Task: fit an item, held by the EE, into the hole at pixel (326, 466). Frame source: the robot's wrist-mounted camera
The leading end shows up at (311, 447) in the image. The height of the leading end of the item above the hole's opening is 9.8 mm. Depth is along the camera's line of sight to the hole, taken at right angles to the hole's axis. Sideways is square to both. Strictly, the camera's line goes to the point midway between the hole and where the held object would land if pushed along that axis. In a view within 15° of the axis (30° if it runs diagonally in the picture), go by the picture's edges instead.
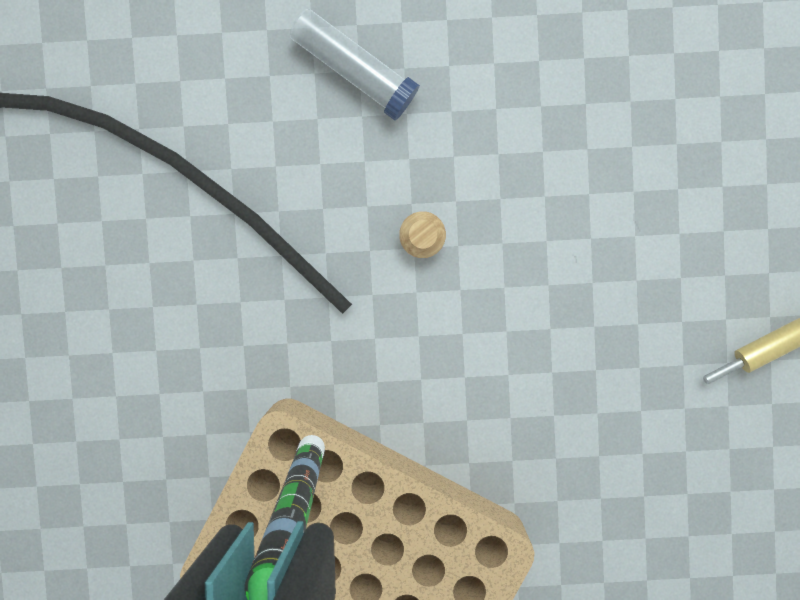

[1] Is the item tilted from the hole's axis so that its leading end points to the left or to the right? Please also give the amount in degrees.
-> left, 2°
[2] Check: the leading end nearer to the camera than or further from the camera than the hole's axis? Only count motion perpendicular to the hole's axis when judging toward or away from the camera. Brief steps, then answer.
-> Leading end at (311, 447), hole at (326, 466)
Gap along the axis ≈ 9.8 mm
Pushed straight in, it lands at (315, 440)
Its miss has a component of 19.1 px nearer to the camera
Scale that way ≈ 2.42 px/mm
Offset = 19.1 / 2.42 = 7.9 mm
Answer: nearer
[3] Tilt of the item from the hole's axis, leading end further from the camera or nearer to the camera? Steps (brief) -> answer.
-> If it were straight, the item would be seen about 17° from end-on
It's seen about 14° from end-on
Its tail end leans 17 - 14 = 3° nearer to the camera, so its leading end points further from the camera
Answer: further
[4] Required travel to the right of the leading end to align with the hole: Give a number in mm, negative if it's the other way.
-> 8.3
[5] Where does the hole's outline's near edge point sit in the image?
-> (332, 451)
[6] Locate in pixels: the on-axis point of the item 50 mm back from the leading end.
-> (300, 484)
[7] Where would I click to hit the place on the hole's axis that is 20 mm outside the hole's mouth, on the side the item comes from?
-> (320, 481)
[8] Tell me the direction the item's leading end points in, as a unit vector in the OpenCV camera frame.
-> [-0.05, -0.04, 1.00]
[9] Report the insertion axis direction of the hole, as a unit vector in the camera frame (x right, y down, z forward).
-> [0.00, -0.06, 1.00]
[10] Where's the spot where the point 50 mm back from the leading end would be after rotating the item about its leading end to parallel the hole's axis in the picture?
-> (292, 489)
